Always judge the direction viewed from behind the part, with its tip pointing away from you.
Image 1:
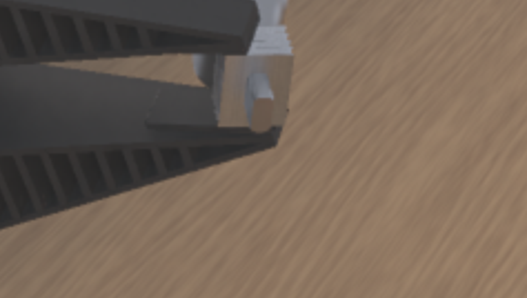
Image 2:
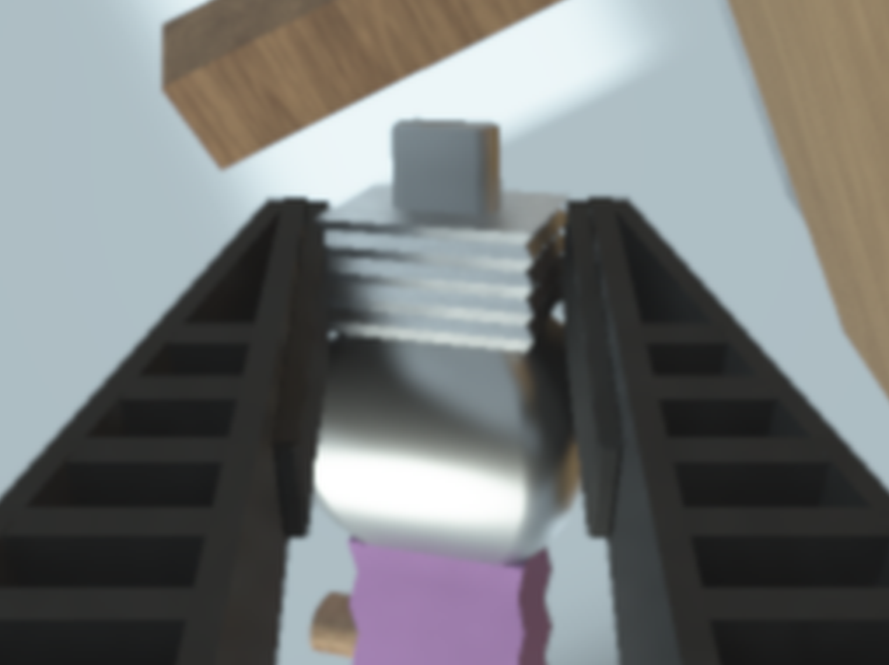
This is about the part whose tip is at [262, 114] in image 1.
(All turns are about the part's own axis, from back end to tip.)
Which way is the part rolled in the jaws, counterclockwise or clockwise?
Counterclockwise
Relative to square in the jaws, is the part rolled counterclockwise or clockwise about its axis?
Counterclockwise
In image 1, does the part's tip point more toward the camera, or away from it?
Toward
